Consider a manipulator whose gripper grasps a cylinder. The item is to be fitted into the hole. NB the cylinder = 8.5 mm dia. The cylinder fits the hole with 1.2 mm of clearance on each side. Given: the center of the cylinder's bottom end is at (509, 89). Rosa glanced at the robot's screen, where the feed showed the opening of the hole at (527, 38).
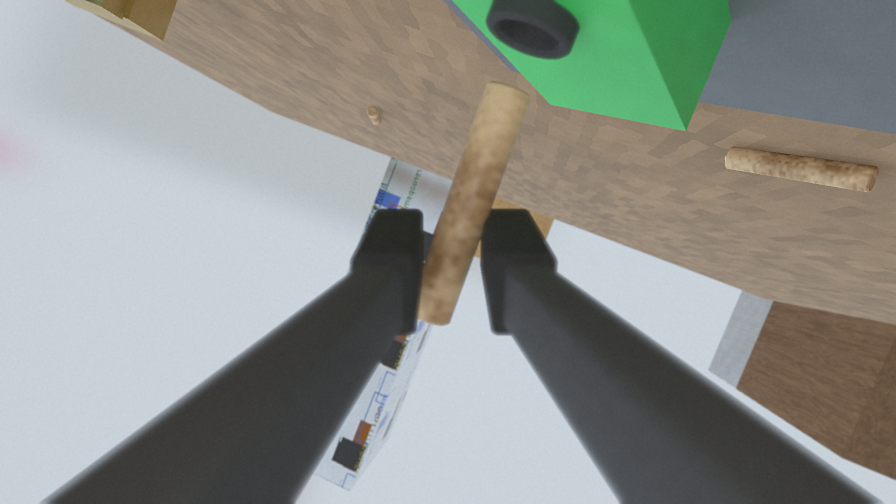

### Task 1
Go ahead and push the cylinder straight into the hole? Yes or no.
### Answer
No. Swing the cylinder's tail end 5° closer to the camera, pivoting on its tip. Shift the cylinder 5 mm closer to the camera. Then push it straight in.
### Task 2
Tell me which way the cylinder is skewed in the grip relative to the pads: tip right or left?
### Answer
Right
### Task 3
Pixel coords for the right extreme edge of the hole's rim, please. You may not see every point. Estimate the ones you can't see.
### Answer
(556, 50)
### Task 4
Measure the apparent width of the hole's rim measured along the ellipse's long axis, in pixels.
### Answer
64 px
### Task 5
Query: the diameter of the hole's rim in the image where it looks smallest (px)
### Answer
24 px
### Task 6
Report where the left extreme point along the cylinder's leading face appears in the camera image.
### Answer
(490, 82)
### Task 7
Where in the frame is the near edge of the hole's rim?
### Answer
(531, 26)
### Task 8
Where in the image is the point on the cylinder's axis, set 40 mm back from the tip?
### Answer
(437, 293)
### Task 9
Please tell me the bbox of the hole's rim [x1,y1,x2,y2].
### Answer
[497, 21, 557, 54]
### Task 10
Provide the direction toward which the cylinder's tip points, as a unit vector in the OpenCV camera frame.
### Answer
[0.33, -0.93, -0.14]
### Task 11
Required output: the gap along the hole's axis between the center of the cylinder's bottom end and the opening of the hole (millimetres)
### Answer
7 mm
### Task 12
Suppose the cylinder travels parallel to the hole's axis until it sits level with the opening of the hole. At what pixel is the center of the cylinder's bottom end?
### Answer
(524, 50)
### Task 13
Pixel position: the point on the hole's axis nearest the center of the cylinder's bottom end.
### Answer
(510, 79)
